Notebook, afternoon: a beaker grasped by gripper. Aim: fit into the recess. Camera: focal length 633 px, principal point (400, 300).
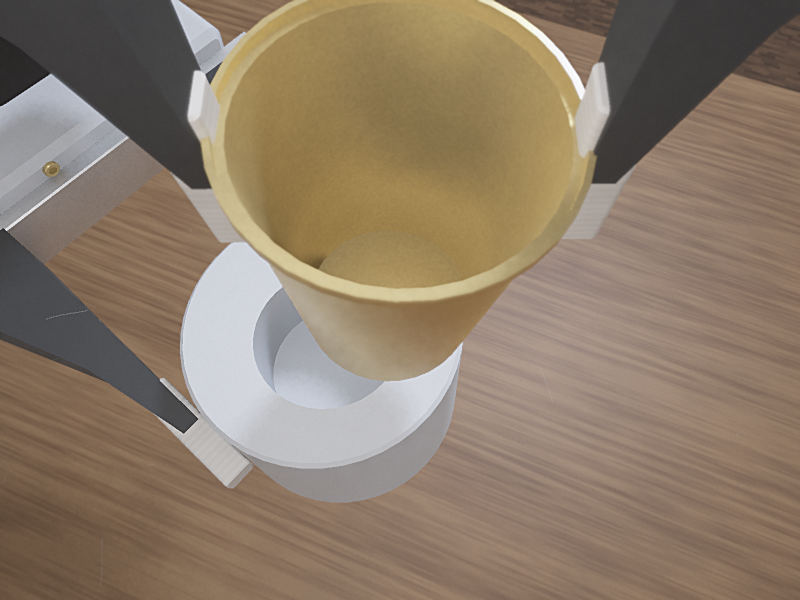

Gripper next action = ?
Swing the beaker's tail end 3.8° to the left and 3.8° further from the camera, pivoting on its tip. Move the beaker 16.2 mm to the left and 6.3 mm further from the camera. Then slide it straight in.
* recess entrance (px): (327, 335)
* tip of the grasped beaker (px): (388, 301)
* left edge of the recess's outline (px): (253, 353)
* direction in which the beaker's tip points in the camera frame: [-0.04, 0.39, 0.92]
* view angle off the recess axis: 24.3°
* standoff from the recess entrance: 24.5 mm
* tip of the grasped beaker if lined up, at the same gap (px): (312, 293)
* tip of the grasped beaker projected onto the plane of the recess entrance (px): (393, 342)
